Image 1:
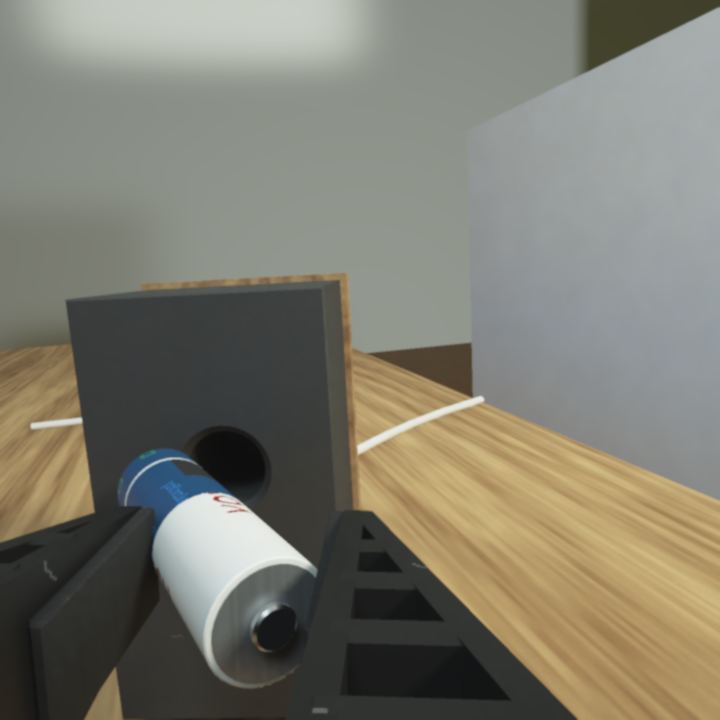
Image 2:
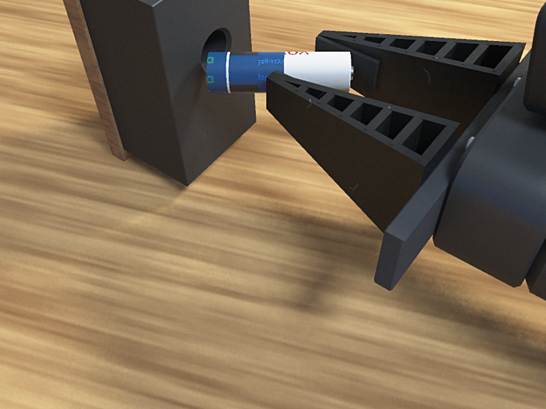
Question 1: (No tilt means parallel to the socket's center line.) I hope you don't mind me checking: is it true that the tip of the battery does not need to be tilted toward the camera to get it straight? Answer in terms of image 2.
Yes
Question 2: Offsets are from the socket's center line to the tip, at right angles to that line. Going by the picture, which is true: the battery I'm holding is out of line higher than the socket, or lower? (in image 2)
lower
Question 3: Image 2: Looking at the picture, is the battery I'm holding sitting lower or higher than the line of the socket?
lower
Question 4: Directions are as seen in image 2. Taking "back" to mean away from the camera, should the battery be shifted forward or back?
back
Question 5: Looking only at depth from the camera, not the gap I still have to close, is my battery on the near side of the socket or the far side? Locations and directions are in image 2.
It's on the near side.
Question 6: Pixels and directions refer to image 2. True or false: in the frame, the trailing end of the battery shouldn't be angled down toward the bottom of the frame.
False
